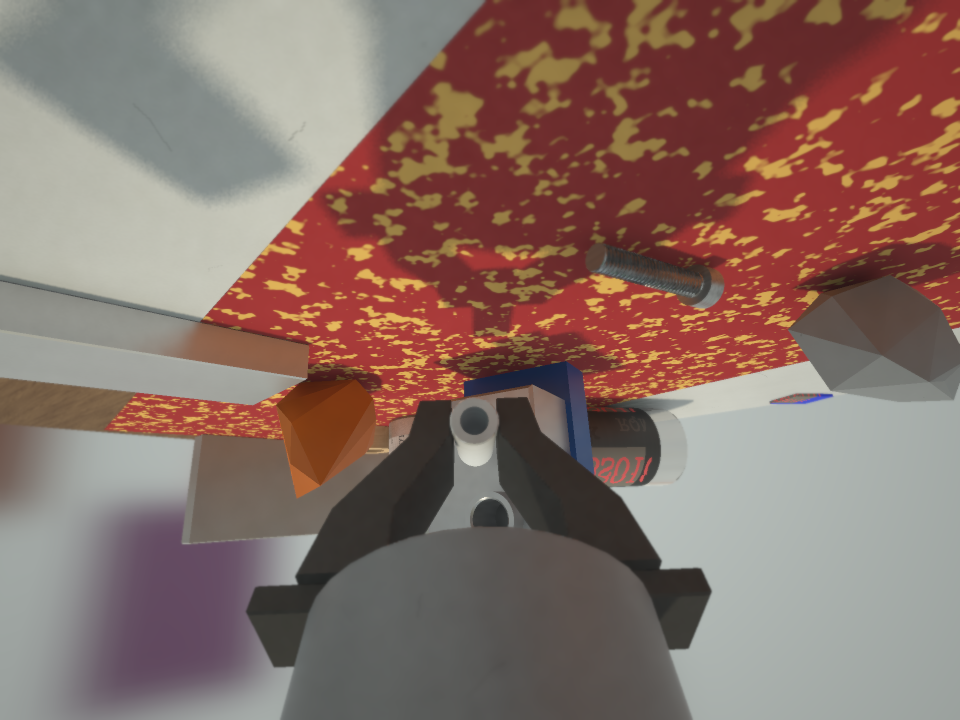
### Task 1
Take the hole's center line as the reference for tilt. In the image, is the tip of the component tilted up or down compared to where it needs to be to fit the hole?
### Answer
down
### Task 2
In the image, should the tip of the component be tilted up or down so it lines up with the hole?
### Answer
up
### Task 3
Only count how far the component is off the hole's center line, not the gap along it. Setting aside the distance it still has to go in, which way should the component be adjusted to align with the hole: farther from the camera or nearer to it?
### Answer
Nearer
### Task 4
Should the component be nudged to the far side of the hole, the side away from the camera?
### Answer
No
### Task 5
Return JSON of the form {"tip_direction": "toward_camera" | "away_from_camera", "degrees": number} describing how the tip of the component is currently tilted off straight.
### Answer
{"tip_direction": "away_from_camera", "degrees": 30}
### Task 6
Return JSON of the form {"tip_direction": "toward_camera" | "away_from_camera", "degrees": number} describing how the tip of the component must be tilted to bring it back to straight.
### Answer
{"tip_direction": "toward_camera", "degrees": 30}
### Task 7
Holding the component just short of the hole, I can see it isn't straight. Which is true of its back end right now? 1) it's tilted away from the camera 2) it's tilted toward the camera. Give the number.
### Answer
2
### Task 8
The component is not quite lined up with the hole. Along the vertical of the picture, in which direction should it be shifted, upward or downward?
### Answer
Downward
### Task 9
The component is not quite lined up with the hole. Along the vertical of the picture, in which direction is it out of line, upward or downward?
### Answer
Upward
